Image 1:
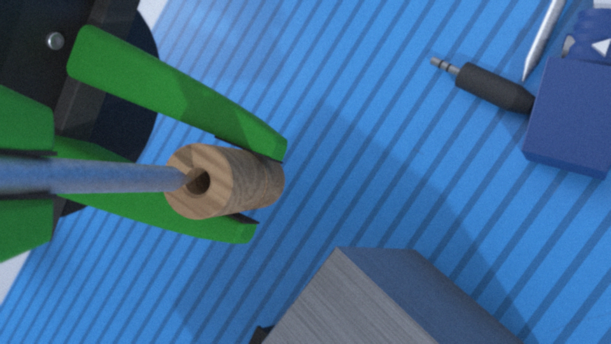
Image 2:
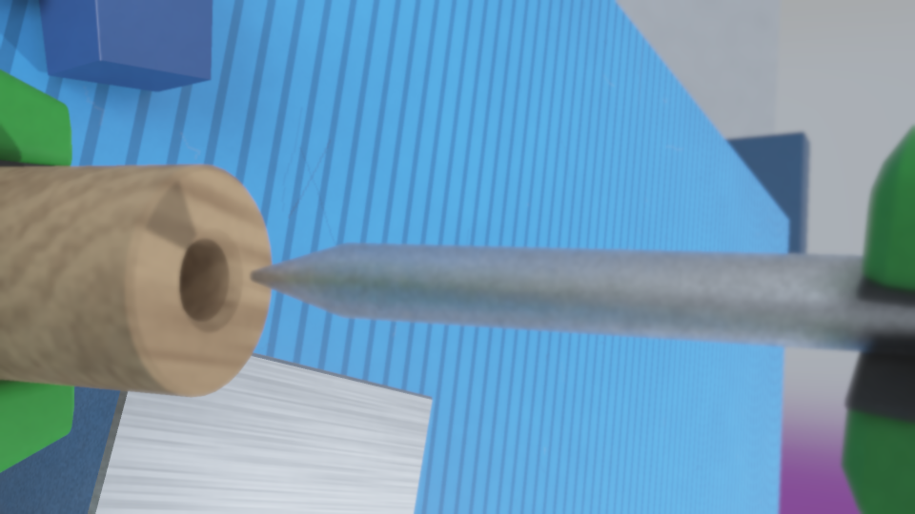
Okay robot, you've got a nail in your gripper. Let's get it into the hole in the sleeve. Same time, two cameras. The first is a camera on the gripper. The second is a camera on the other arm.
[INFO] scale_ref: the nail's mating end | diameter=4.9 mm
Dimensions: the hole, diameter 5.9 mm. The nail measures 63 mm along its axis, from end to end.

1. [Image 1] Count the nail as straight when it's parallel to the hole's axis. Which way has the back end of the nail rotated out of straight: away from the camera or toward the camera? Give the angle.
Away from the camera, 3°
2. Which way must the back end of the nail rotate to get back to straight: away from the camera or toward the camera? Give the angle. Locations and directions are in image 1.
Toward the camera, 3°
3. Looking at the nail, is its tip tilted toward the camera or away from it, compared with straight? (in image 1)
toward
